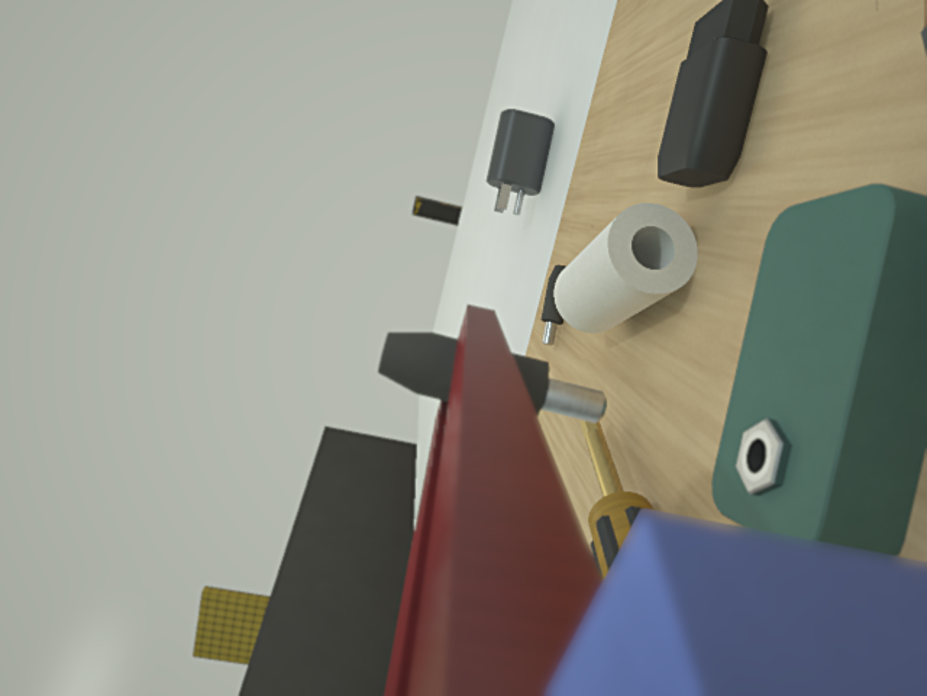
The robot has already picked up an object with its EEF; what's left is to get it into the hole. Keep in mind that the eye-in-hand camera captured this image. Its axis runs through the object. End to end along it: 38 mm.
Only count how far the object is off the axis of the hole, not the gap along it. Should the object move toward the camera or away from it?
toward

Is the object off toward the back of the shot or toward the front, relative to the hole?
Toward the back

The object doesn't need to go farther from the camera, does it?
No, it doesn't.

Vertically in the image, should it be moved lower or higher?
Lower

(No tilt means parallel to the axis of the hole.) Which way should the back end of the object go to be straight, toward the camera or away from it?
Toward the camera, by 3°.

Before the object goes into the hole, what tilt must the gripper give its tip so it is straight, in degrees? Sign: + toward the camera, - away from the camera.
-3°

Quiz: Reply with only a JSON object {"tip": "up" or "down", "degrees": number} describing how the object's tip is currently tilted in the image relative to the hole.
{"tip": "down", "degrees": 2}

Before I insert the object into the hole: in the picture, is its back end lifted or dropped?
Lifted
